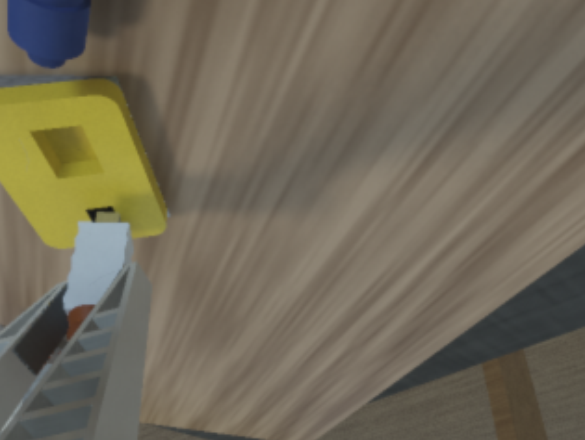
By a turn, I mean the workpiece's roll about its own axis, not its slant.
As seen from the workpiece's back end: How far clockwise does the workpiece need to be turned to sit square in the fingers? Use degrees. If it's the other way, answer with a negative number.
-30
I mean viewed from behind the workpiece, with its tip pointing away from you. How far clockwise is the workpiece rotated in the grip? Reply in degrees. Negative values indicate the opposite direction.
30
